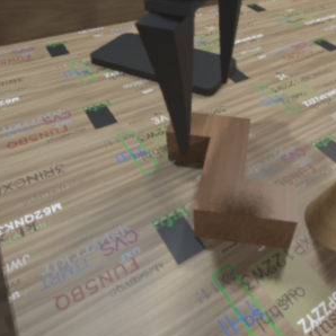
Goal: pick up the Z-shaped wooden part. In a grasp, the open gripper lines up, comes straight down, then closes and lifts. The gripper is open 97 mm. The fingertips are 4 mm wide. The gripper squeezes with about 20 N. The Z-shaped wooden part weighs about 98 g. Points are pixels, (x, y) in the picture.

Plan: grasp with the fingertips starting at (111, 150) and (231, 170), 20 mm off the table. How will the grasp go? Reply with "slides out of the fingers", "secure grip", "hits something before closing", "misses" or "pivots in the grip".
hits something before closing
